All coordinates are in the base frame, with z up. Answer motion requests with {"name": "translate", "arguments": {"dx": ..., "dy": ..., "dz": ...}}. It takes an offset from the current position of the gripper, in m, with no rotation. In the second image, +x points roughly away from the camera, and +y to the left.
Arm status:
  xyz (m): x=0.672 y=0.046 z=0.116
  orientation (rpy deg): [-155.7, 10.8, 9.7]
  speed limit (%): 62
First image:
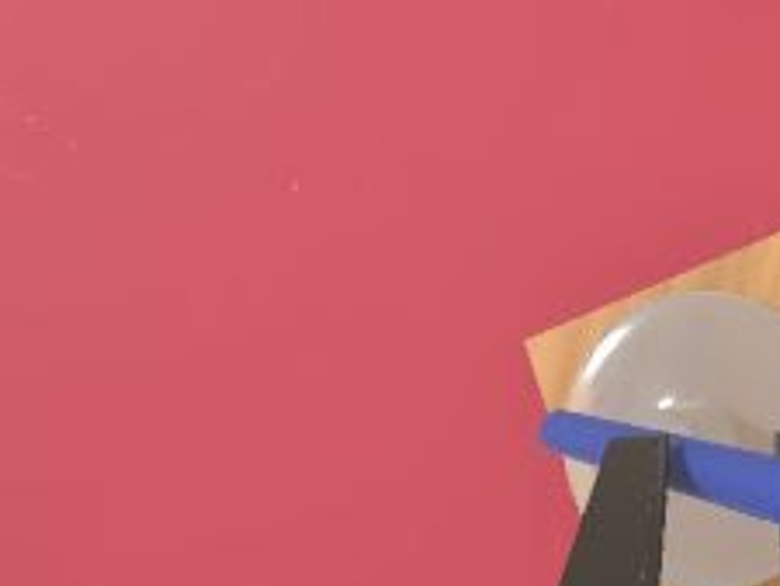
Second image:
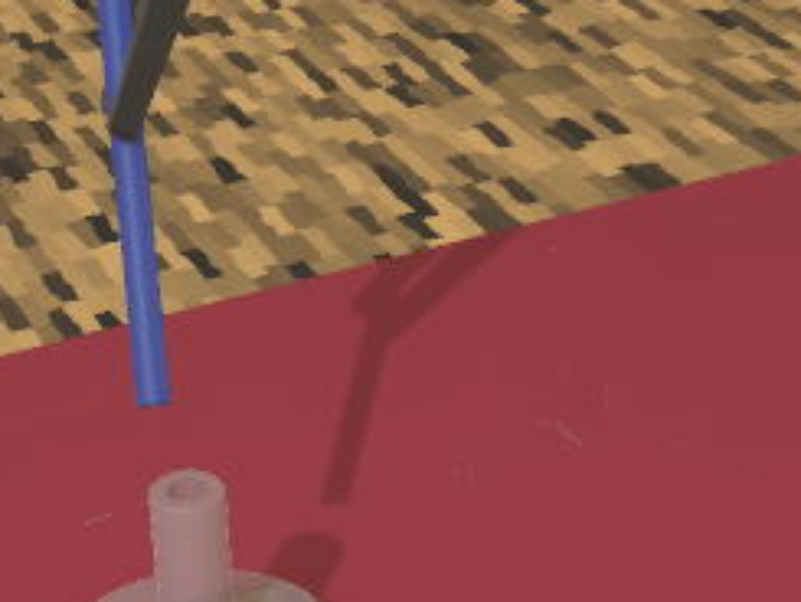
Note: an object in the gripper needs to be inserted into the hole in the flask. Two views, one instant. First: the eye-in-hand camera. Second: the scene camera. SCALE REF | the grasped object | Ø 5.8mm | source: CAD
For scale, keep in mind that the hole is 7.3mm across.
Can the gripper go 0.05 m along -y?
{"name": "translate", "arguments": {"dx": 0.000, "dy": -0.050, "dz": 0.000}}

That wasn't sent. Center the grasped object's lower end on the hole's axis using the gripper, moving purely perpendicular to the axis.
{"name": "translate", "arguments": {"dx": 0.009, "dy": -0.003, "dz": 0.000}}
